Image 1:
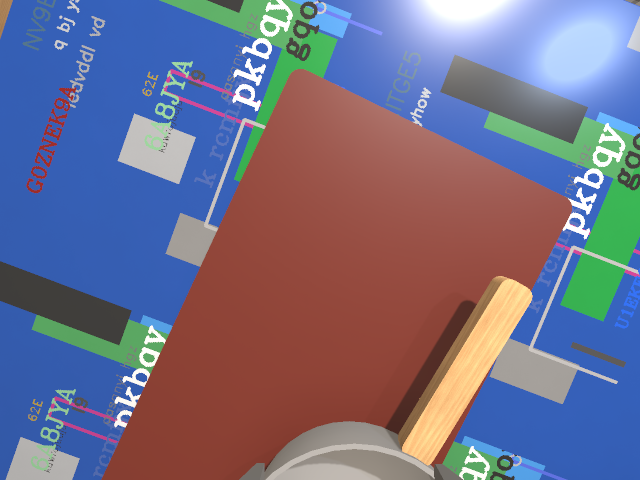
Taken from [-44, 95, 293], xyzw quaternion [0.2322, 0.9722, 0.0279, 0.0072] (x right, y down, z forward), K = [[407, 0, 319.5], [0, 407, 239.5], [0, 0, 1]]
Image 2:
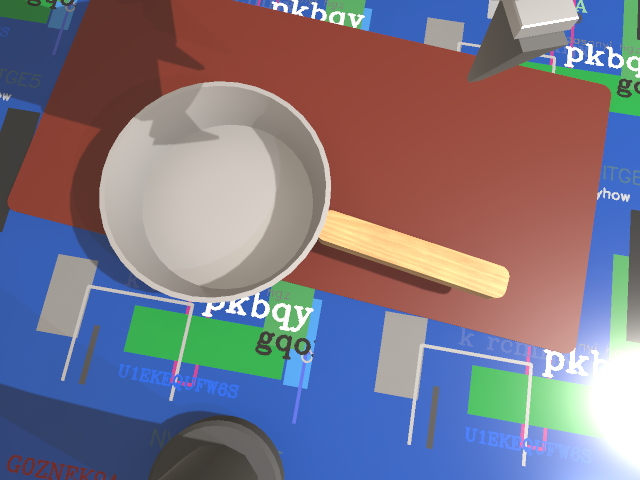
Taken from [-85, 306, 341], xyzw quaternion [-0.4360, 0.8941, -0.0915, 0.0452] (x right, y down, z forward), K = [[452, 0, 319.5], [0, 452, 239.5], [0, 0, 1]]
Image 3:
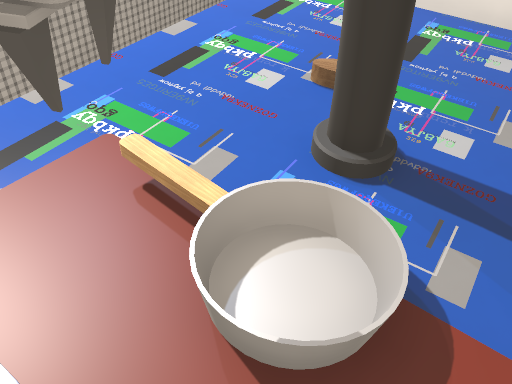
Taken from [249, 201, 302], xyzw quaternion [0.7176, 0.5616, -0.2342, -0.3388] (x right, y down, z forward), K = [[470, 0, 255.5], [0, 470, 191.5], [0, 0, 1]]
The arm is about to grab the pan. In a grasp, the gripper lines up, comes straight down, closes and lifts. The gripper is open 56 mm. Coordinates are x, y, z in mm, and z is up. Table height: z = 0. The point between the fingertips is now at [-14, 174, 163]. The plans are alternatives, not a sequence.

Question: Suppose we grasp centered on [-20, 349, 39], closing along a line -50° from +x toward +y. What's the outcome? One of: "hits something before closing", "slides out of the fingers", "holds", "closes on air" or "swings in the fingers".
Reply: swings in the fingers

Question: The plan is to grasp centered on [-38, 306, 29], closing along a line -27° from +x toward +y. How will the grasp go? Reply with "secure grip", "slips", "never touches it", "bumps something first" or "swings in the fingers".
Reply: swings in the fingers

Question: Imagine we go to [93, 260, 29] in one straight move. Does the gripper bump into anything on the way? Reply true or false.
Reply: false
